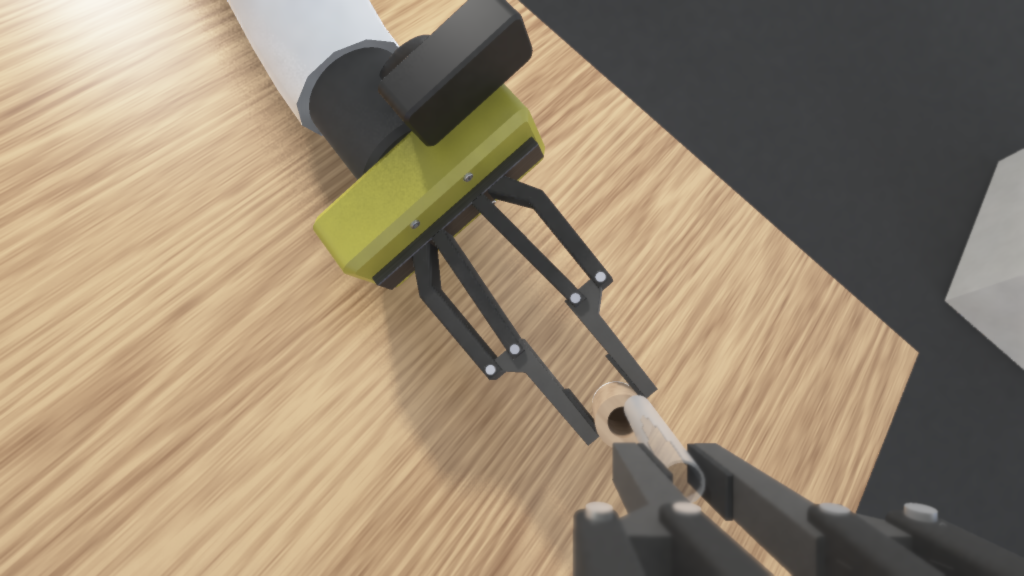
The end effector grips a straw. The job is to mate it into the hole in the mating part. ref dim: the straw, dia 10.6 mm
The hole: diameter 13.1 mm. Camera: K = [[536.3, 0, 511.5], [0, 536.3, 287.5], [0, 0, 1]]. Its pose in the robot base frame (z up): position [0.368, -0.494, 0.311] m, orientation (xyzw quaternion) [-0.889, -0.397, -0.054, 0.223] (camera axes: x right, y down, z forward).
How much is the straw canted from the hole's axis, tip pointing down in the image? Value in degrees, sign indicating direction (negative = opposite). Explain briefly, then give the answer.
Tip at (637, 408)
50 mm back along its center line: (659, 444)
If it were straight, that would be at (659, 444)
The difference has a component of 0.0 px down in the image
At about 3.35 px/mm, that's 0.0 / 3.35 = 0.0 mm
Its back end leans asin(0.0 / 50) = 0° that way
Answer: 0

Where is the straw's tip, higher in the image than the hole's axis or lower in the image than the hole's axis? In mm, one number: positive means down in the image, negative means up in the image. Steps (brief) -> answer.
Tip at (637, 408), hole at (623, 422)
Gap along the axis ≈ 11.7 mm
Pushed straight in, it lands at (634, 402)
Its miss has a component of 19.8 px up in the image
Scale that way ≈ 2.42 px/mm
Offset = 19.8 / 2.42 = 8.2 mm
Answer: -8.2

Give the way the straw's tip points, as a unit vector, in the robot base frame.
[0.00, 0.50, -0.87]

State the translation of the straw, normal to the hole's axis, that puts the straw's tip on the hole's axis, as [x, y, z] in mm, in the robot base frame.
[3.0, -7.6, -4.4]

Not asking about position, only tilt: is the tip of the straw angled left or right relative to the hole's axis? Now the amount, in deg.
0°

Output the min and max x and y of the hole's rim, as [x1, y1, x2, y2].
[607, 406, 639, 438]

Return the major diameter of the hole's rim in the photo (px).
32

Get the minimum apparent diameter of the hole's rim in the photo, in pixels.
31

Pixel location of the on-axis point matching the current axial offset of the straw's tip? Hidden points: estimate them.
(626, 429)
